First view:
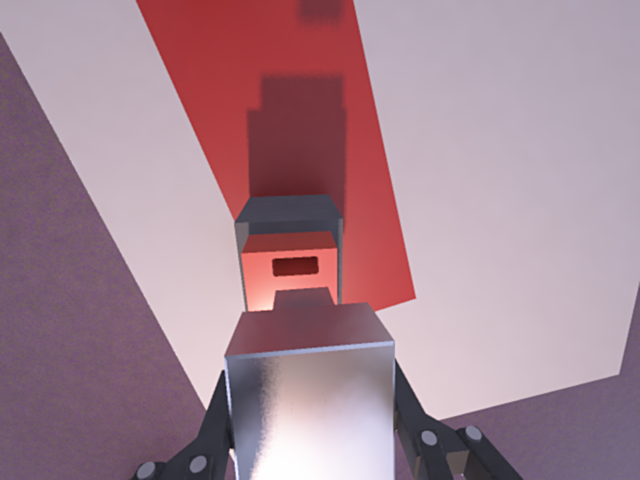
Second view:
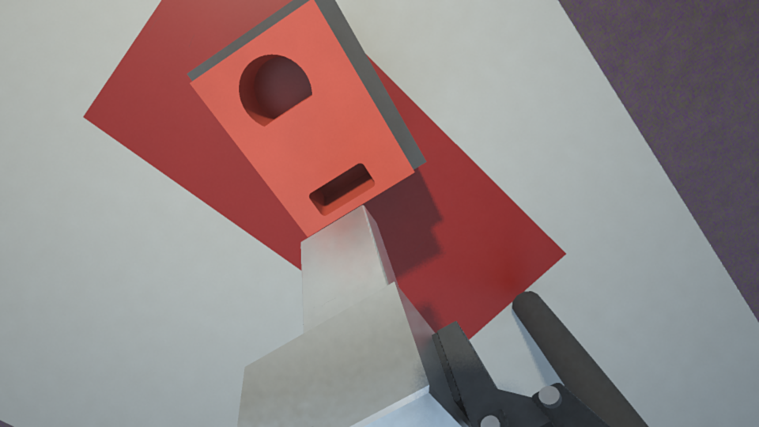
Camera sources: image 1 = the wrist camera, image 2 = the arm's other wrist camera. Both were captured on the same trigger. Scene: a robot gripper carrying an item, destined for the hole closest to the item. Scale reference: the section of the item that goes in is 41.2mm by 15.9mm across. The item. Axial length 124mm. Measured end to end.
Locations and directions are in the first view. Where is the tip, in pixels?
x=302, y=298
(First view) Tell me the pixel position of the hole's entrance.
x=295, y=266
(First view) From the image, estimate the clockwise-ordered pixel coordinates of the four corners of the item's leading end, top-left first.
x=274, y=290, x=328, y=286, x=329, y=305, x=276, y=309
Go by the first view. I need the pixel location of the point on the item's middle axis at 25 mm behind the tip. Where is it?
x=303, y=311
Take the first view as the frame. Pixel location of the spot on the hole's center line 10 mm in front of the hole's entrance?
x=295, y=271
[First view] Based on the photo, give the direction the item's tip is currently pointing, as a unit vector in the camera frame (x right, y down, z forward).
[-0.10, -0.16, 0.98]
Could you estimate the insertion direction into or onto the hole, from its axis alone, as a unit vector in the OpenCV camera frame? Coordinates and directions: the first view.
[-0.09, -0.36, 0.93]
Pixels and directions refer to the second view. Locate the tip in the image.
x=339, y=233
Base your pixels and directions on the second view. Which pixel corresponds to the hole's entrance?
x=342, y=190
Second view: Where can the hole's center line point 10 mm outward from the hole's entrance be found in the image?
x=342, y=194
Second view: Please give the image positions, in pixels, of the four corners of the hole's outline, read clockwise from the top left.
x=307, y=195, x=361, y=161, x=376, y=184, x=323, y=217
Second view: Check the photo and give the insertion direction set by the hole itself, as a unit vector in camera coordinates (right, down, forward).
[-0.09, -0.36, 0.93]
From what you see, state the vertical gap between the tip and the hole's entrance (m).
0.0632
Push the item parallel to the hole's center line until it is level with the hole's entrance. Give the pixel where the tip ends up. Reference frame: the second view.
x=339, y=197
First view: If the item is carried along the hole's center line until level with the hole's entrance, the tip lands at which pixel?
x=300, y=262
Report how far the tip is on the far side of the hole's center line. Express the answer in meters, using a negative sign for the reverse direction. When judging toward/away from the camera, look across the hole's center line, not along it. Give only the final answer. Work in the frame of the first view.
-0.0037
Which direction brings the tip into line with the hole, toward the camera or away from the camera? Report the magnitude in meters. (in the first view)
0.0037 m away
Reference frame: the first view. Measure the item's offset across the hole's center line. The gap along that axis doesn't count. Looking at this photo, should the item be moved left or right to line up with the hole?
It should be moved left.
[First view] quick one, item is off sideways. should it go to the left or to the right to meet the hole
to the left
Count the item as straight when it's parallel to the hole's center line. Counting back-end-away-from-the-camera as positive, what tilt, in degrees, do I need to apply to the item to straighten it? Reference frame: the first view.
12 degrees
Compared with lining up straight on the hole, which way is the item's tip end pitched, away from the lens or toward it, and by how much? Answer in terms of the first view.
Away from the lens, 12°
